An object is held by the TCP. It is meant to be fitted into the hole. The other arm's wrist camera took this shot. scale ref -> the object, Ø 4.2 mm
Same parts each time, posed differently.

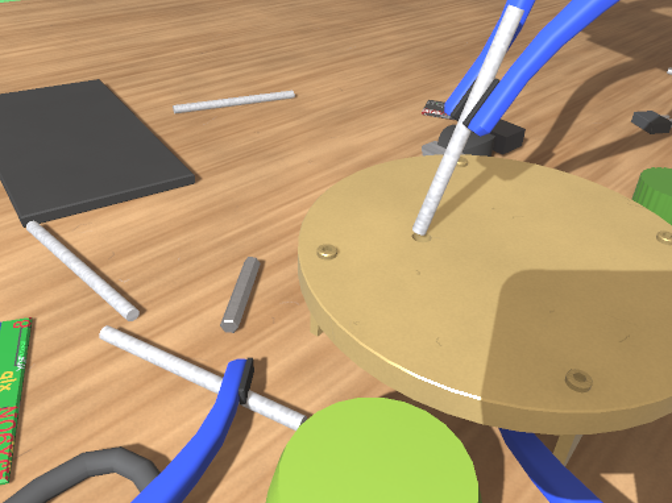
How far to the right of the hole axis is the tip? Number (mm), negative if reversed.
-1.0
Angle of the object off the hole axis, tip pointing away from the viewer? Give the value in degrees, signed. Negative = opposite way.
-9
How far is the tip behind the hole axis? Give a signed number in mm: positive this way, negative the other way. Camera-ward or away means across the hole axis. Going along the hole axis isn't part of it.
1.3
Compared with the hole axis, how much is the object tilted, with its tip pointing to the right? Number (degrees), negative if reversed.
-14
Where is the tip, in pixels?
(418,231)
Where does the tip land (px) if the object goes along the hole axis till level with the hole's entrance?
(418,234)

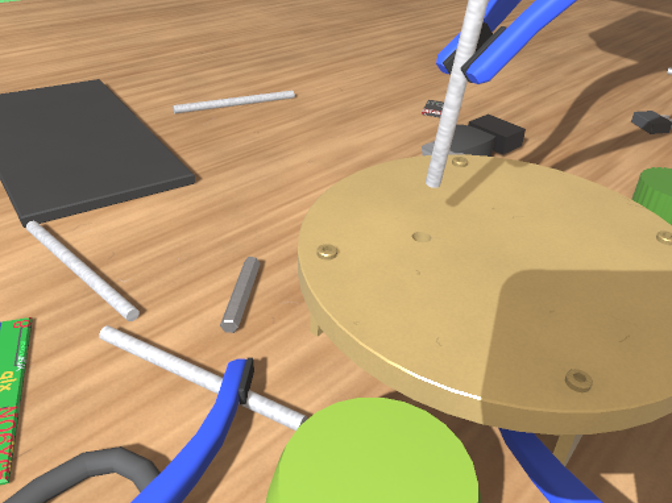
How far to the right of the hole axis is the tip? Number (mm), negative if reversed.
0.9
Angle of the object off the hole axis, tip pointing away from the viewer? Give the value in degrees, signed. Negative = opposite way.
9
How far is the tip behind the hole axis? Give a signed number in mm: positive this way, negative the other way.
0.6
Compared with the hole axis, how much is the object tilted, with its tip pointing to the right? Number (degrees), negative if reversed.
-4
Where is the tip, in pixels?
(433,182)
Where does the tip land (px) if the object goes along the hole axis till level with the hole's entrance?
(425,236)

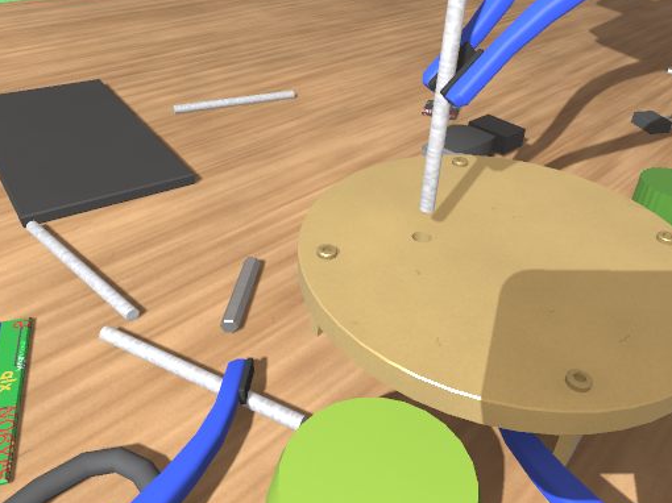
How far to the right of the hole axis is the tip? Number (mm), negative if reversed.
0.3
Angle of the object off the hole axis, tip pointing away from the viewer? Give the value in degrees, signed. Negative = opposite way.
0
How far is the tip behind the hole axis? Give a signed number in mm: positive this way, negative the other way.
-0.1
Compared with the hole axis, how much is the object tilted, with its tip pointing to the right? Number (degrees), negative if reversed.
0
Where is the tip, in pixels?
(426,208)
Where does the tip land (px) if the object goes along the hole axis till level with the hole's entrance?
(422,237)

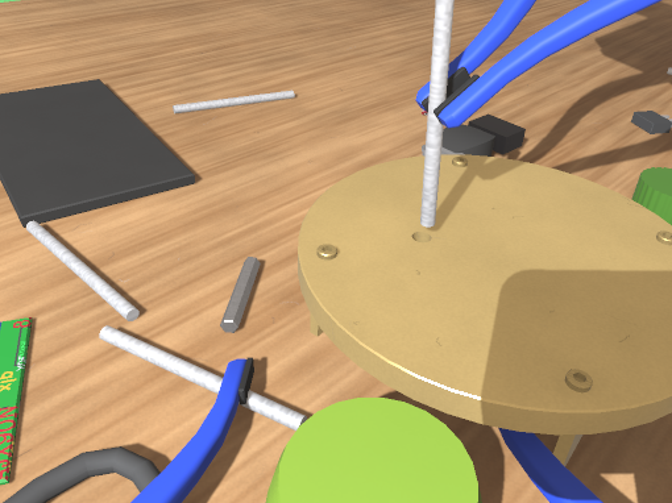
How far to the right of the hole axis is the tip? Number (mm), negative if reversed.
1.1
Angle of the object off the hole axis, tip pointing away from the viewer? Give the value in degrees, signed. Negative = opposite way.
2
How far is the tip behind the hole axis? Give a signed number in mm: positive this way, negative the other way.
0.7
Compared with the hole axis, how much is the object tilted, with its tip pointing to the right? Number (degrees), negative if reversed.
3
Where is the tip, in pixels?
(427,222)
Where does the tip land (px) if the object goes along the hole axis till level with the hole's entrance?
(425,236)

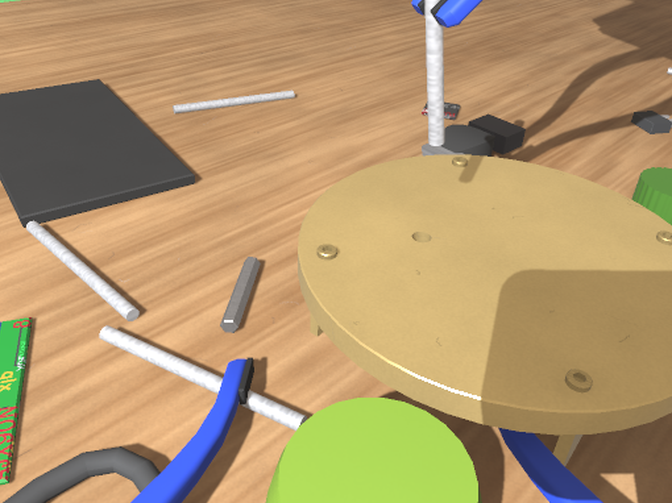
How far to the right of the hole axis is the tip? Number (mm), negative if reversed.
0.3
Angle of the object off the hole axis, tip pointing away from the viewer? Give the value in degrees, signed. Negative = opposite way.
3
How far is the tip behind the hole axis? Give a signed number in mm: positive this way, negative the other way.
3.0
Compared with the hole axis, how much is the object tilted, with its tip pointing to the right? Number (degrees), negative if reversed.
8
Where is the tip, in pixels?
(436,142)
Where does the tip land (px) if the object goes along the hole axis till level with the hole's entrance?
(423,231)
